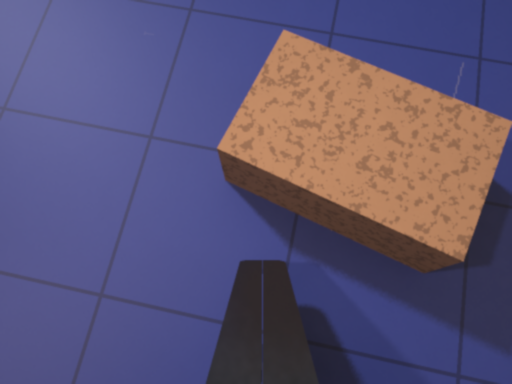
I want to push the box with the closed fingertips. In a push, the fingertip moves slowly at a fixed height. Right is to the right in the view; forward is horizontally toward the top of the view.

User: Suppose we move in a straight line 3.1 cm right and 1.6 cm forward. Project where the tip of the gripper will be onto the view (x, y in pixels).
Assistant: (369, 208)

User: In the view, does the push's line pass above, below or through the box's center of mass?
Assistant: Below it

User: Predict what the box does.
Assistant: It slides, and turns counterclockwise by about 15° (seen from above).

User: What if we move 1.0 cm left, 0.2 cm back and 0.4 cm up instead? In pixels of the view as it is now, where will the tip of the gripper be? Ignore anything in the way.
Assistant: (225, 273)

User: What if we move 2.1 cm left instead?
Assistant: (186, 266)
